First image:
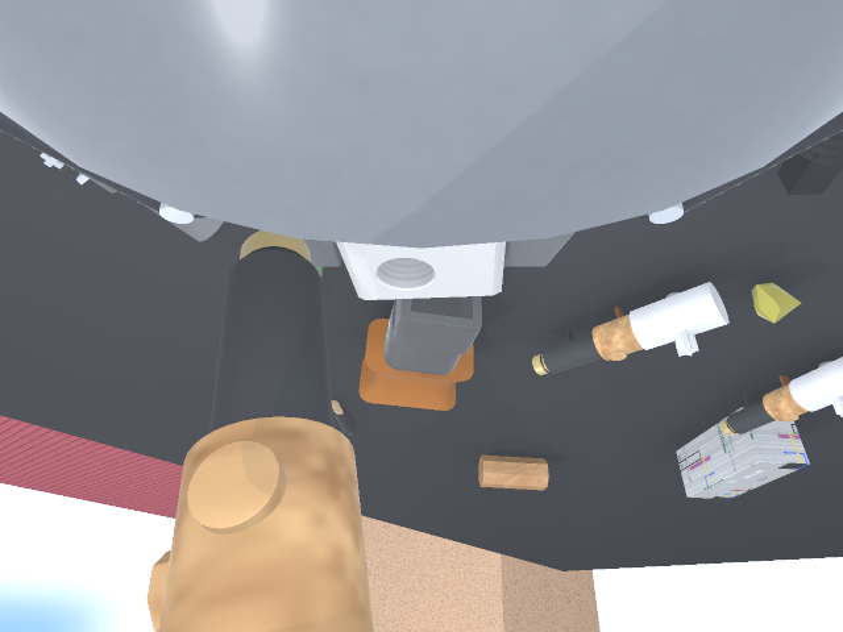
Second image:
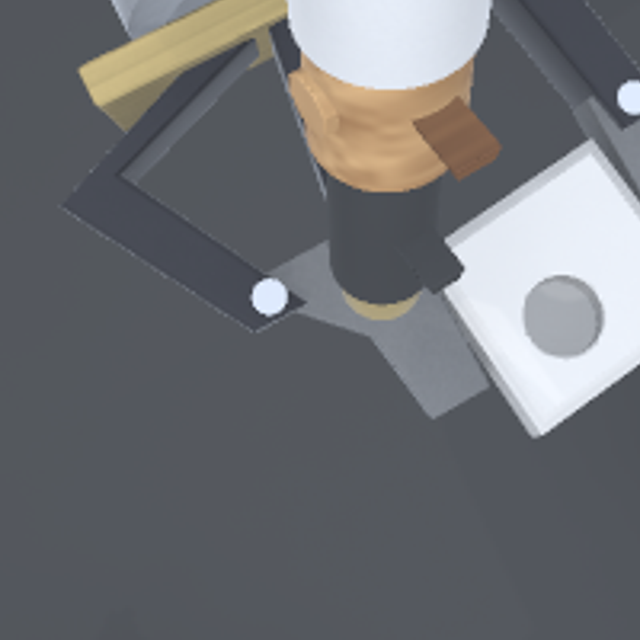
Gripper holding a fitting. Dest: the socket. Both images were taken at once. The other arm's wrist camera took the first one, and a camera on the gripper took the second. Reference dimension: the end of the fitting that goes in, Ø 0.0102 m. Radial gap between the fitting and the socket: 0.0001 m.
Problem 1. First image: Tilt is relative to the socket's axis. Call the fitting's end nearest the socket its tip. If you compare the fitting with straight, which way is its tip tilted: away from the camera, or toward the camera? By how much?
Away from the camera, 19 degrees
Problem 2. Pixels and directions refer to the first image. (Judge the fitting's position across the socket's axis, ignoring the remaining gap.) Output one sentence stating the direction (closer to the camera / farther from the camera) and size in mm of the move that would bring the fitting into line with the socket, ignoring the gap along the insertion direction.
Move it 10.5 mm farther from the camera.
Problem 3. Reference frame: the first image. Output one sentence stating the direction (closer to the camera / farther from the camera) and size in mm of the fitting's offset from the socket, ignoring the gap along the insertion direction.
The fitting is 10.5 mm closer to the camera.
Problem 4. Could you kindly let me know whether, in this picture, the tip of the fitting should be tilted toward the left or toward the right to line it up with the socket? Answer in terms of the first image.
The tip should be tilted toward the right.
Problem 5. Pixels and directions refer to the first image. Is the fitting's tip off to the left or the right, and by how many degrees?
The left, 8°
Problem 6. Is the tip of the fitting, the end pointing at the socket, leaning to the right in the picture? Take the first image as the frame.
No
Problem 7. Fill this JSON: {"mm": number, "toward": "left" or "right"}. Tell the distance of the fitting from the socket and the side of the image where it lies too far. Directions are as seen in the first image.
{"mm": 21.3, "toward": "left"}
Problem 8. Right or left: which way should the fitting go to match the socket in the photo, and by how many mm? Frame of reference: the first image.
Right, 21.3 mm
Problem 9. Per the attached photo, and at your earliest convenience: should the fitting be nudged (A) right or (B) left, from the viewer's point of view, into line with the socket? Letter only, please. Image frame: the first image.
A
